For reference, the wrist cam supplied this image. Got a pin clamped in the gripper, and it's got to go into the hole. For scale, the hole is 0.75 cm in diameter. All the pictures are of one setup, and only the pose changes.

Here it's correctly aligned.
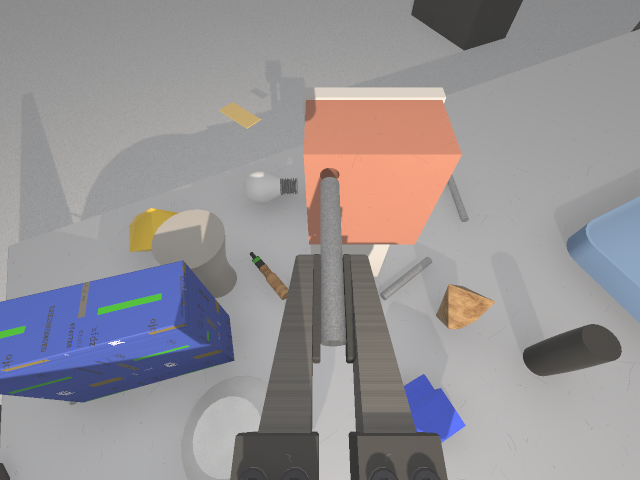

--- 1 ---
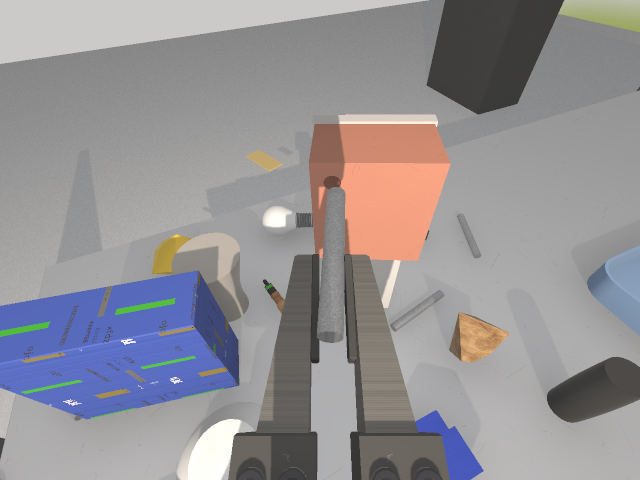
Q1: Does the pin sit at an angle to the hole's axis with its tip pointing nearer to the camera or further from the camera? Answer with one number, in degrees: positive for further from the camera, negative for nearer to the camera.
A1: 0
